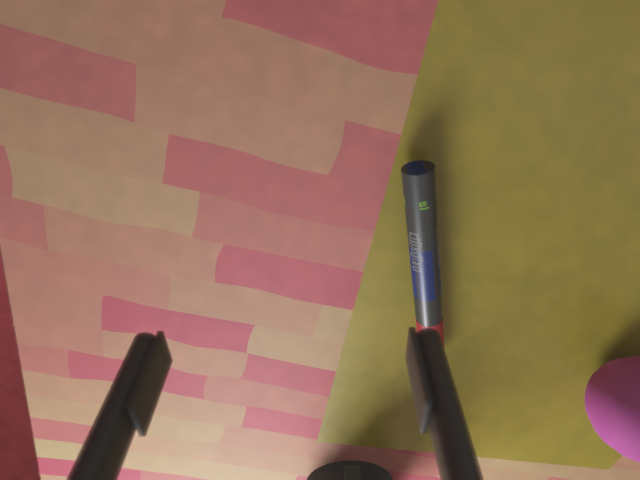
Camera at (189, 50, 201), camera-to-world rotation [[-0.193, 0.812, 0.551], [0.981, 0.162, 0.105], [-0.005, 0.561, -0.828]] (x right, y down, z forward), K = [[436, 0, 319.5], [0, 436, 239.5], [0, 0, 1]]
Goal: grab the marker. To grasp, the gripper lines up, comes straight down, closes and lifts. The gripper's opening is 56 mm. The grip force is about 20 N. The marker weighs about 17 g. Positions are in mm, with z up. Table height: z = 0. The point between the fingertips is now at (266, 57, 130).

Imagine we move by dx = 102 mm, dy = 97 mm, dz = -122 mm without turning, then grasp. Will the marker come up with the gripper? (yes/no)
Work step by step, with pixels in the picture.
Open fingertips: (385, 328) and (476, 327)
Their height above the table: 7 mm
Way in: clear.
The fingers overlap it by 9 mm from their tips.
Width at the pads: 17 mm
Once gripped, the pads press on it about 5° from head-on.
Weight: about 17 g
Center of mass: (426, 279), 40 mm horizontally from the middle of where it's gripped
The pads can hold that.
Answer: yes
